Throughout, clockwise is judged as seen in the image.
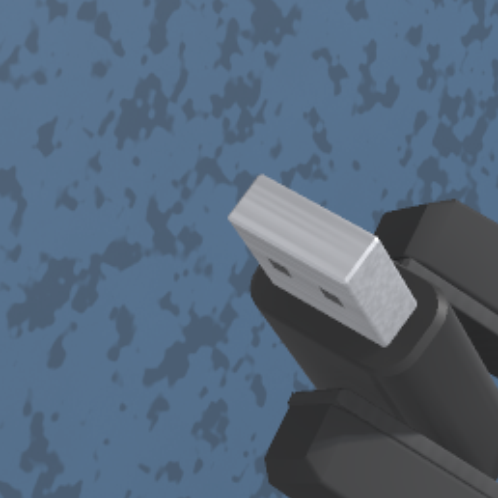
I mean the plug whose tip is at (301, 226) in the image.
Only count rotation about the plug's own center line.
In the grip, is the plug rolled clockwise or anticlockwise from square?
clockwise
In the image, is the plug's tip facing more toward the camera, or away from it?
toward
